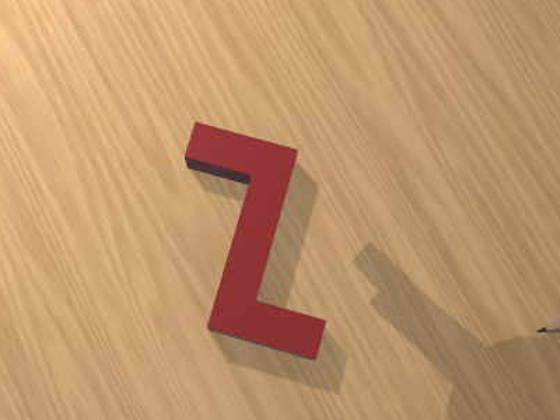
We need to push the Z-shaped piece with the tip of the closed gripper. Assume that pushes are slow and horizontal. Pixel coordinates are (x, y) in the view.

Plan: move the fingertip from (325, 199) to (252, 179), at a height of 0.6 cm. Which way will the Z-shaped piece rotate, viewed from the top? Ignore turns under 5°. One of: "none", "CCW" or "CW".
CCW
